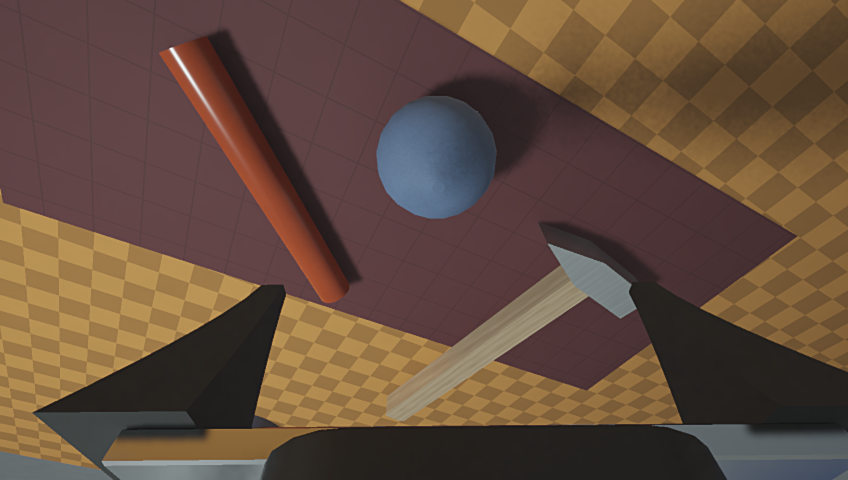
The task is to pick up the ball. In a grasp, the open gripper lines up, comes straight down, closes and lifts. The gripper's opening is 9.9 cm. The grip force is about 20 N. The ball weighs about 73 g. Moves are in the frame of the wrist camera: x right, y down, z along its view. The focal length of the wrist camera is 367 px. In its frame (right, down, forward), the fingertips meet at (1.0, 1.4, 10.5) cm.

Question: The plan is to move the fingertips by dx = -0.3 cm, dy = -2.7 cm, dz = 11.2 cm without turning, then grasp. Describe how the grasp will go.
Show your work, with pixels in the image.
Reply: Open fingertips: (351, 218) and (518, 217)
Their height above the table: 2.7 cm
Way in: clear.
Between the pads: nothing. They close 0.6 cm to the side of it.
Answer: The fingers miss it, and close on air.
